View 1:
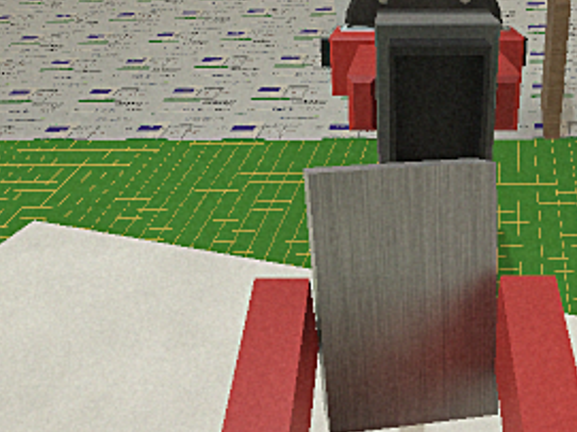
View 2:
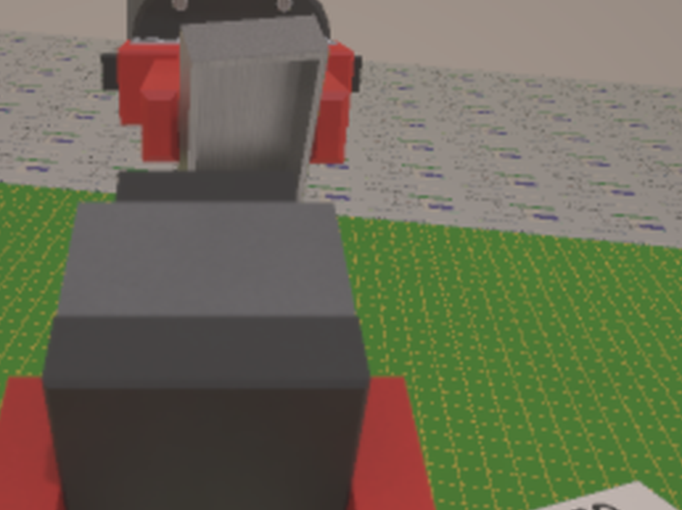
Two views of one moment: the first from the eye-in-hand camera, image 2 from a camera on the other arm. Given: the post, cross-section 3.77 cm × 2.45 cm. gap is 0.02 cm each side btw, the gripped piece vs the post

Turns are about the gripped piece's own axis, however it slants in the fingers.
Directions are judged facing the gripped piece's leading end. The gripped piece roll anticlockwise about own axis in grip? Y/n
No
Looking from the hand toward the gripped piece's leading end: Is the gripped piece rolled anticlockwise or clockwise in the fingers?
Anticlockwise
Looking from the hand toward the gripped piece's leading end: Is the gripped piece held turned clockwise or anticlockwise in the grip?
Anticlockwise
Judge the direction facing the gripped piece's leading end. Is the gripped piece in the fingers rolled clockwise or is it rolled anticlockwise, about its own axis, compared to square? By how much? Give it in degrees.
2.2° clockwise
